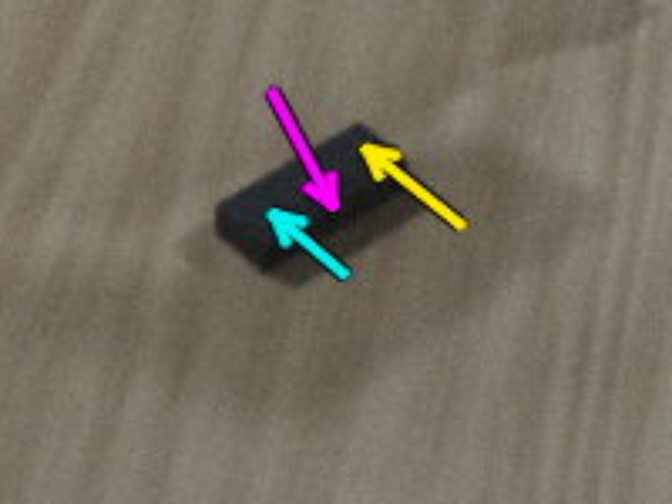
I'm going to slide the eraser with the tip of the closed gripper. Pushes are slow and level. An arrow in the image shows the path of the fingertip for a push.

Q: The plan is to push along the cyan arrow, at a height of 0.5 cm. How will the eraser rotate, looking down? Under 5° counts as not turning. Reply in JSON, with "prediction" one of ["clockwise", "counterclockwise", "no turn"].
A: {"prediction": "clockwise"}
